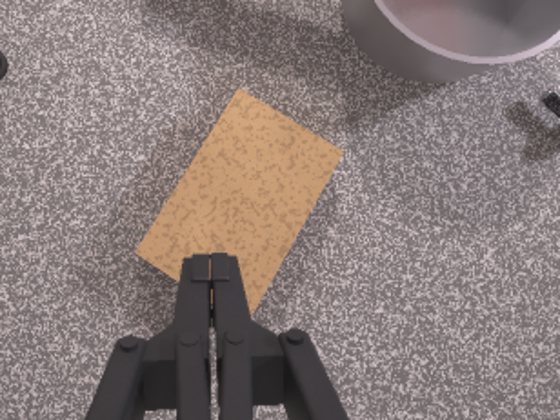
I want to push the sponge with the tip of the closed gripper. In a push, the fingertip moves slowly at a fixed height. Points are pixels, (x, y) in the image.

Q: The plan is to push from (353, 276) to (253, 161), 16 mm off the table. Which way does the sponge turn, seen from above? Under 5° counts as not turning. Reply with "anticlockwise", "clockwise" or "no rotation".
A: anticlockwise
